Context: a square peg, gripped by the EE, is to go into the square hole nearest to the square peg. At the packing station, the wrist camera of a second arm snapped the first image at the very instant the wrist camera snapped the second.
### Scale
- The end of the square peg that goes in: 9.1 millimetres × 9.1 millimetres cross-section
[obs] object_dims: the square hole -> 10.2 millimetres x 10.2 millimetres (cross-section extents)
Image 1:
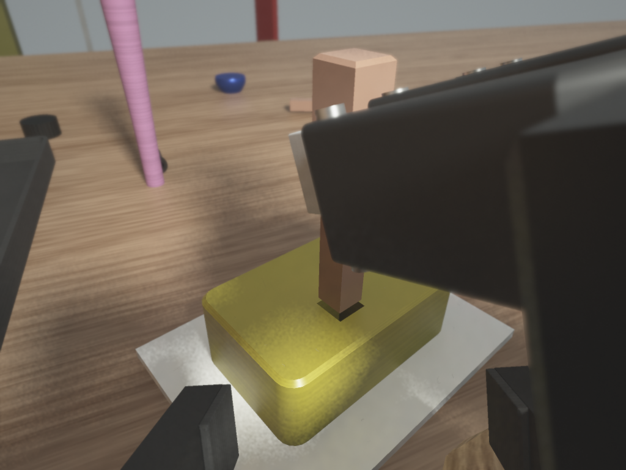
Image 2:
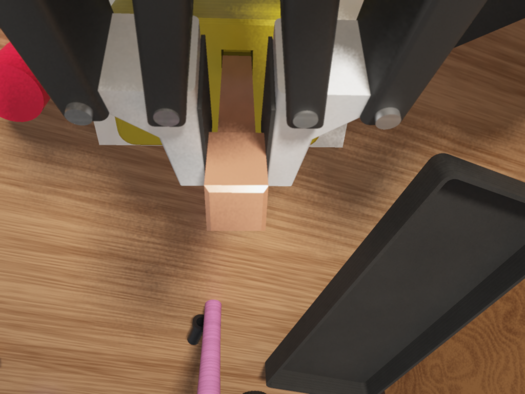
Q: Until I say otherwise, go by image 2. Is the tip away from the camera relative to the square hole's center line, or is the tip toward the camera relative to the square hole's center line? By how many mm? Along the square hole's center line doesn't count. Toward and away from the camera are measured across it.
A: away, 1 mm
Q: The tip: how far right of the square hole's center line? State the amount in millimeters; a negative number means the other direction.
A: 0
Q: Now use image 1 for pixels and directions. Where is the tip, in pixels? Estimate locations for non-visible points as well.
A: (339, 299)
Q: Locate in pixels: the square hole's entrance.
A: (340, 304)
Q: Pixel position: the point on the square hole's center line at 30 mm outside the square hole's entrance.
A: (345, 218)
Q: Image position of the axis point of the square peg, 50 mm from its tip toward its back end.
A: (349, 139)
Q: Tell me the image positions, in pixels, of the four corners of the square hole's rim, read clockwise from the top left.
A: (316, 303), (340, 289), (364, 305), (340, 321)
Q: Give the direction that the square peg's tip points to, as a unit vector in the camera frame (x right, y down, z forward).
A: [-0.01, 0.84, 0.55]
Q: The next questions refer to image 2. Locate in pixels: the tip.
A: (236, 68)
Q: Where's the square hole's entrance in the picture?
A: (237, 65)
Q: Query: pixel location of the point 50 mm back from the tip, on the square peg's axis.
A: (236, 158)
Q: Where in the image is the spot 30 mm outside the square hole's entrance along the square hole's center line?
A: (237, 111)
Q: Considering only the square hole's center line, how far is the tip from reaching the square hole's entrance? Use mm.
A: 2 mm
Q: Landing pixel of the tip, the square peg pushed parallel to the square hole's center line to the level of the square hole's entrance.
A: (236, 66)
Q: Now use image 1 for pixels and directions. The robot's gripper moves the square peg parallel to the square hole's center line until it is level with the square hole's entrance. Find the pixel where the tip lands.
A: (339, 303)
